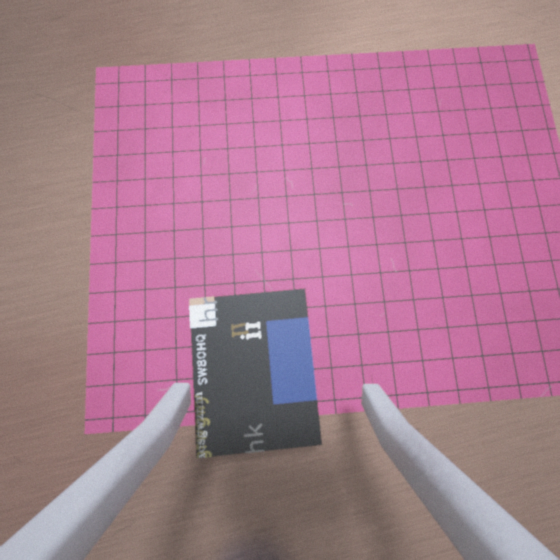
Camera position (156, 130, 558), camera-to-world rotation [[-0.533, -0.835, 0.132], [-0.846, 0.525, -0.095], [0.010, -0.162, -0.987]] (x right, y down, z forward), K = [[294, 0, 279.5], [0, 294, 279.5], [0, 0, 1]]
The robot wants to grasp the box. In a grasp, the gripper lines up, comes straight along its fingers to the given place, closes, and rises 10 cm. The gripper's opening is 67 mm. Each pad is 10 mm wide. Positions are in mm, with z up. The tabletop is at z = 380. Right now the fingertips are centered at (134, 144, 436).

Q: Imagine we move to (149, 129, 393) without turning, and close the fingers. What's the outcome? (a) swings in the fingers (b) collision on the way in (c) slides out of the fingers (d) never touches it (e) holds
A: b

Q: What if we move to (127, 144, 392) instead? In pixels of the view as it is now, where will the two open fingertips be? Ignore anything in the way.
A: (221, 388) and (346, 388)

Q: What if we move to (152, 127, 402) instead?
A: (222, 330) and (350, 331)

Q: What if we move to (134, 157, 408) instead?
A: (184, 396) and (322, 397)

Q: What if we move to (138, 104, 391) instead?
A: (274, 330) and (393, 331)
